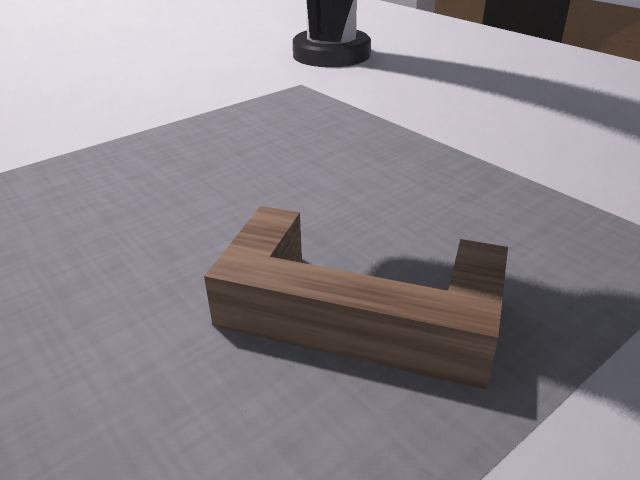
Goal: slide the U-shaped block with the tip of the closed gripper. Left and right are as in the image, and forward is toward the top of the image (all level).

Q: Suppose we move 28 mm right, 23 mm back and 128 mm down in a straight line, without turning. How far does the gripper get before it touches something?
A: About 126 mm
